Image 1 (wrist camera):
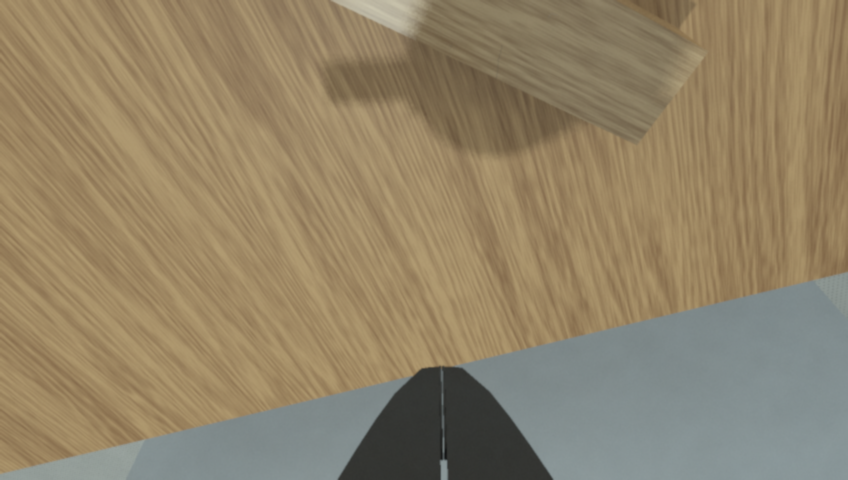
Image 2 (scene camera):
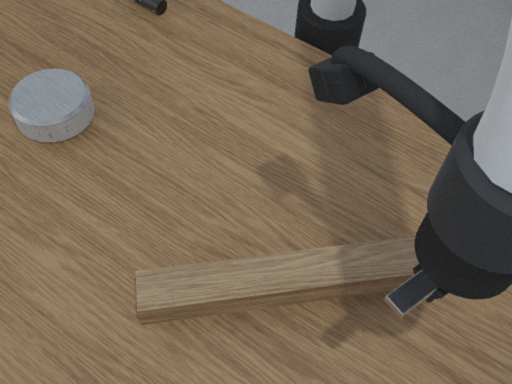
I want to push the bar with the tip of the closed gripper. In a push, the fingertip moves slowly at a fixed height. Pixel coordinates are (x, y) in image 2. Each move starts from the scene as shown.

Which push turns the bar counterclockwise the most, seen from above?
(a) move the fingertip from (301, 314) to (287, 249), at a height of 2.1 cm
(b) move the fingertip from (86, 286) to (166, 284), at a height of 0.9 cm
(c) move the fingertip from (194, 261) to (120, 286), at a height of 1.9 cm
(a)

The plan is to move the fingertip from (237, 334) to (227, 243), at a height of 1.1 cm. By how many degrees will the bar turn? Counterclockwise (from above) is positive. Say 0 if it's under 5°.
-31

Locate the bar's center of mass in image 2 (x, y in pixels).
(289, 278)

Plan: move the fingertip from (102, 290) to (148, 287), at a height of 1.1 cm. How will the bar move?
It slides along with almost no turn.

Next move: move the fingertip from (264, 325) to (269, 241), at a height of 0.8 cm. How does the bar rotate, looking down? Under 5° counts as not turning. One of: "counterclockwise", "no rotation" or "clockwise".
clockwise

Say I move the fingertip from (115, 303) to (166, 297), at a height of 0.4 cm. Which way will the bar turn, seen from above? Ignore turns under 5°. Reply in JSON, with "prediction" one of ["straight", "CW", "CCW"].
{"prediction": "straight"}
